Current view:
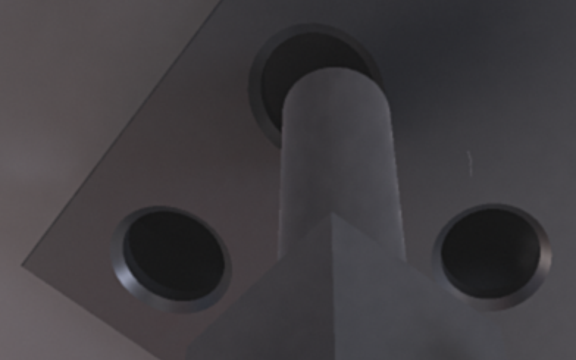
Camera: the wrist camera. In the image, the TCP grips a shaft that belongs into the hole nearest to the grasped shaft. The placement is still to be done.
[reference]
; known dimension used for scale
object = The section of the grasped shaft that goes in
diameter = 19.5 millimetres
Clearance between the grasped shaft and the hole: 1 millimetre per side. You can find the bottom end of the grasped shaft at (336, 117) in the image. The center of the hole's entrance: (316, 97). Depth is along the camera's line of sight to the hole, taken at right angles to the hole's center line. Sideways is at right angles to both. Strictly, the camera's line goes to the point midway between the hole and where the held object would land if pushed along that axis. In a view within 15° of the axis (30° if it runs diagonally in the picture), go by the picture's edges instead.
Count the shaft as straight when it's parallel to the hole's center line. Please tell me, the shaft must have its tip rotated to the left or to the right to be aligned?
To the right.
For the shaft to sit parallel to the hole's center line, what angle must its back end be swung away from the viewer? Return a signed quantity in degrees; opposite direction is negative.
-12
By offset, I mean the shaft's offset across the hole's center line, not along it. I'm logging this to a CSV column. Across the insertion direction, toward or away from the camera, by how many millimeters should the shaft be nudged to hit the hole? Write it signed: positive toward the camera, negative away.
1
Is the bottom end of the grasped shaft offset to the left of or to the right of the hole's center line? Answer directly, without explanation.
right
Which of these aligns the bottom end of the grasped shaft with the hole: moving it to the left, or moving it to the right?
left
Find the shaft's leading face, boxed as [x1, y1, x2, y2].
[282, 67, 389, 162]
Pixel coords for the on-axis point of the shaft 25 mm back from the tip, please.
(340, 204)
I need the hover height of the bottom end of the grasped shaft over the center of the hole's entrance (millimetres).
4
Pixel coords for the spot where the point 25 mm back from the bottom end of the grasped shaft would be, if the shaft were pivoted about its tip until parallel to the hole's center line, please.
(323, 169)
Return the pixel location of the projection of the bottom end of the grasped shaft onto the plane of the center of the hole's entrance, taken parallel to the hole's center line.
(338, 110)
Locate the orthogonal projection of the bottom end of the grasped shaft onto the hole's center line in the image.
(314, 104)
